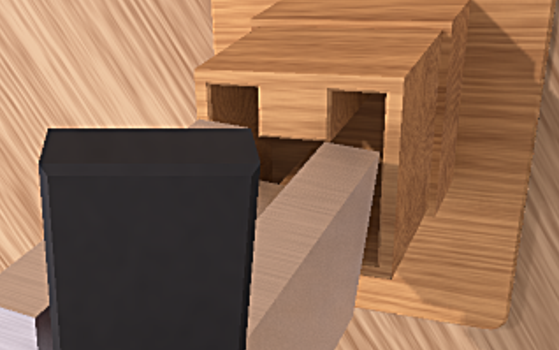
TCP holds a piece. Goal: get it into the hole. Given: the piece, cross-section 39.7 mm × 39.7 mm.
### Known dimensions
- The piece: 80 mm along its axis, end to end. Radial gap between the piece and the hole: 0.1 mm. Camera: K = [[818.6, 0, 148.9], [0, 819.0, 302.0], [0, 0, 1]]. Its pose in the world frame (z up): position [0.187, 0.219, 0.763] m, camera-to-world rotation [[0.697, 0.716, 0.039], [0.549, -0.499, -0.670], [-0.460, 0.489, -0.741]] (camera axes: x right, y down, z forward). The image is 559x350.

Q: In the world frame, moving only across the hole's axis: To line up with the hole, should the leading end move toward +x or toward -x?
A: -x

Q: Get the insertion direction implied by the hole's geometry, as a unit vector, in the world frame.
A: [0.00, 0.00, -1.00]

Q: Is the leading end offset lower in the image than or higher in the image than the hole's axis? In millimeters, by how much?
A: lower, 5.6 mm

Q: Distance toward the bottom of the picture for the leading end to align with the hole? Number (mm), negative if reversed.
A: -5.6

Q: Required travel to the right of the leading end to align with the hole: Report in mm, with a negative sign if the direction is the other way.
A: -1.0

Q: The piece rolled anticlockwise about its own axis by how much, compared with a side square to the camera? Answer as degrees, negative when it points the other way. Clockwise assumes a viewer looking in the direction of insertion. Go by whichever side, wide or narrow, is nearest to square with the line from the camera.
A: 30.2

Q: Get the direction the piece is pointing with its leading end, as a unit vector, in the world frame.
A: [0.00, 0.00, -1.00]

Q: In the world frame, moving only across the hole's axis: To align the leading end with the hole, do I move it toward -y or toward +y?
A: +y

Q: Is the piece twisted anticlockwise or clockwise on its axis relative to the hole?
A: clockwise

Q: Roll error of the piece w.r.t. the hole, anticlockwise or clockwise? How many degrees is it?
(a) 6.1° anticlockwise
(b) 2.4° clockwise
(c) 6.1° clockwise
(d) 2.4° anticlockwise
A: c

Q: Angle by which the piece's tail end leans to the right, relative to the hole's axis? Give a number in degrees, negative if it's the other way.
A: 0.0

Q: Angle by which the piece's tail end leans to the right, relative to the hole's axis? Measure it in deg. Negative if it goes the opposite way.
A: 0.0

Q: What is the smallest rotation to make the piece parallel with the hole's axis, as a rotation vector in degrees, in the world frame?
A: [0, 0, 0]

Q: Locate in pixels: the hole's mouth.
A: (293, 175)

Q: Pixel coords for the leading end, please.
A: (277, 219)

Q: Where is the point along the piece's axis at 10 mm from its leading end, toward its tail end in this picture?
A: (261, 238)

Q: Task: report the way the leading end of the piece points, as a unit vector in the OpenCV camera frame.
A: [0.46, -0.49, 0.74]

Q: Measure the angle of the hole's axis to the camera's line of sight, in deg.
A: 29.1°

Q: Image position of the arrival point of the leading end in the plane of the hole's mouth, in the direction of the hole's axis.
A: (295, 198)

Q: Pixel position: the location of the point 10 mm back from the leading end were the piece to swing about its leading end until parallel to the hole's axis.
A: (261, 238)
